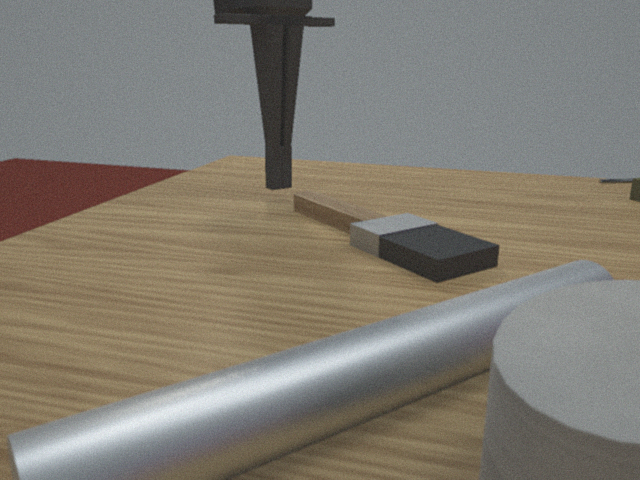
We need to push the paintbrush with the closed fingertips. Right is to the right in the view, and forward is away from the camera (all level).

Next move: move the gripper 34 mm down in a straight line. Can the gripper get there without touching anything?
No.
